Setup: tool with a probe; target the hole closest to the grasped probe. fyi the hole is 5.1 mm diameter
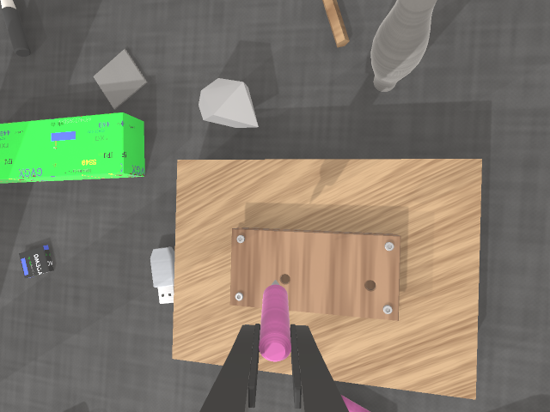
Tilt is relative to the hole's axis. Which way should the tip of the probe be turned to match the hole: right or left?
Right

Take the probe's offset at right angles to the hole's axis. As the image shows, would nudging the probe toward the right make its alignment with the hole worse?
No

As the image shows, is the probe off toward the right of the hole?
No

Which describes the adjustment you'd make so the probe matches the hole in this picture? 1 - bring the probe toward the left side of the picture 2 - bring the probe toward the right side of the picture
2

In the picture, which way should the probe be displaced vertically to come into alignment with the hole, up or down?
Down

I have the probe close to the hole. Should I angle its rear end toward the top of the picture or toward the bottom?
Top

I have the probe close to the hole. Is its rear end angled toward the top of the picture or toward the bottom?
Bottom
